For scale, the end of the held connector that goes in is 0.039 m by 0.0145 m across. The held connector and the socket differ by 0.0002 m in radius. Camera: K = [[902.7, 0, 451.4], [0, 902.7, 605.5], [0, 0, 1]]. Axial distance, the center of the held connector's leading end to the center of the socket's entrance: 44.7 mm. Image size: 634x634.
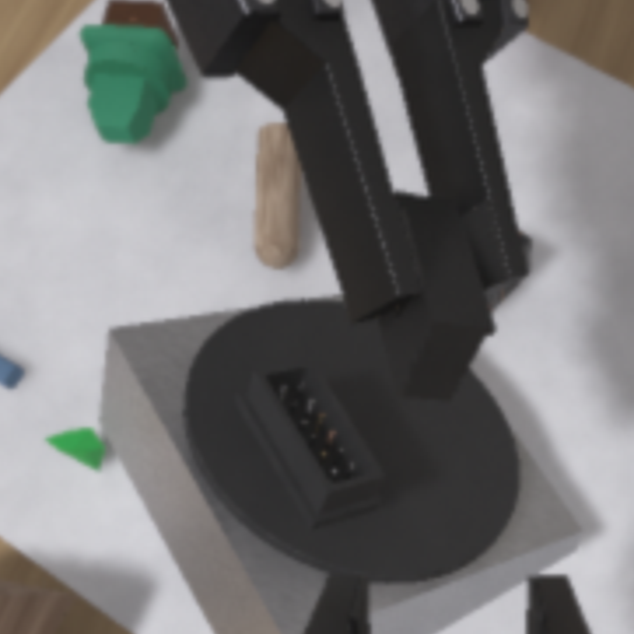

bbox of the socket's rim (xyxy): [264, 366, 375, 484]
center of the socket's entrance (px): (319, 423)

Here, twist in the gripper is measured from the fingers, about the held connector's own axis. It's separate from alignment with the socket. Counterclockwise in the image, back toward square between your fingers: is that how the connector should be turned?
Yes

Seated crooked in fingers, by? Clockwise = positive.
+20.1°

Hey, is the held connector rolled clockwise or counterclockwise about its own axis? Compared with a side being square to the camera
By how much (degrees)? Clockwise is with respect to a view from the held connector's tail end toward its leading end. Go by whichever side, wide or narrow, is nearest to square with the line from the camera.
counterclockwise, 29.0 deg
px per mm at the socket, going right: 3.6
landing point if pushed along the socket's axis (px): (354, 450)

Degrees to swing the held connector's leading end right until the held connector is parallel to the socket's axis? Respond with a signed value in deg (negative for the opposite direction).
-0.7

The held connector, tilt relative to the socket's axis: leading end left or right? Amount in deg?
right, 0.7 deg

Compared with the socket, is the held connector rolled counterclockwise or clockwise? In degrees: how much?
clockwise, 20.1 deg

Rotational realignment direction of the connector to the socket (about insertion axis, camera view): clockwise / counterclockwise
counterclockwise
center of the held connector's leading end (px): (408, 337)
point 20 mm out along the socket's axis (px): (339, 375)
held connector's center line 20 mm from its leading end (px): (437, 273)
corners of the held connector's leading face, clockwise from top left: (366, 275), (419, 283), (453, 402), (396, 397)

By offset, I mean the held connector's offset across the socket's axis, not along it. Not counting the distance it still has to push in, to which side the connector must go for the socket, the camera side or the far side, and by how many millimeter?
To the far side, 3.7 mm.

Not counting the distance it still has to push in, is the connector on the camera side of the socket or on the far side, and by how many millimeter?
On the camera side, 3.7 mm.
